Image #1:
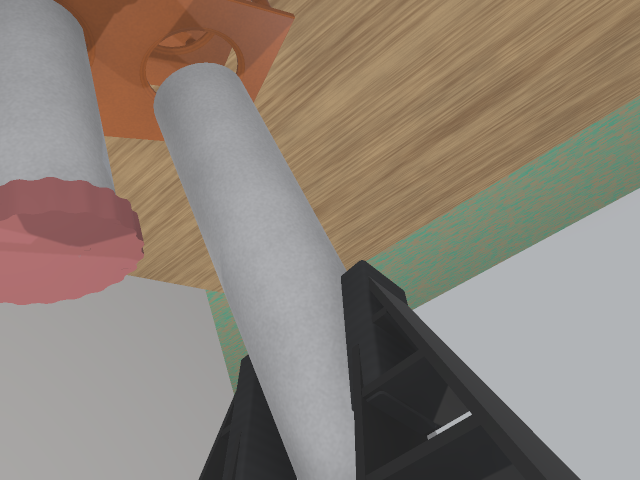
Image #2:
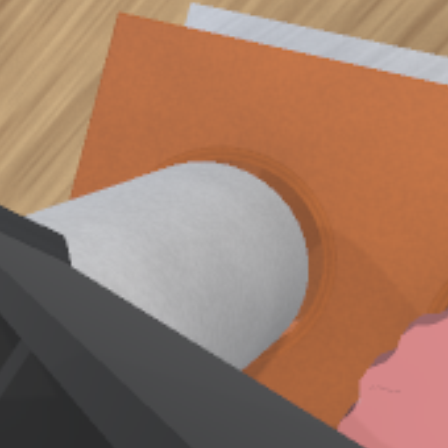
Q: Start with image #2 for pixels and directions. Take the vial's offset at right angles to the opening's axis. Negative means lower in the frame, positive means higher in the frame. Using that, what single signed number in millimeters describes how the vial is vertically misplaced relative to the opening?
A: +0.7 mm

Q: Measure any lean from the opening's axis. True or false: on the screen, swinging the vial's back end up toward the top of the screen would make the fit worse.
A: False

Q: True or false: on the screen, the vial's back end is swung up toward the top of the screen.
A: False

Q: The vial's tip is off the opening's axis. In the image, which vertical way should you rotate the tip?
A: Down

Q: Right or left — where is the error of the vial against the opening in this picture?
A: Right

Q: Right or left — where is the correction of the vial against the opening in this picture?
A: Left

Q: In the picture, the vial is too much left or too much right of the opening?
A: Too much right

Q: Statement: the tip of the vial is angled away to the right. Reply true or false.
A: true

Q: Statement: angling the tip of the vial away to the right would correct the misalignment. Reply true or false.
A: false
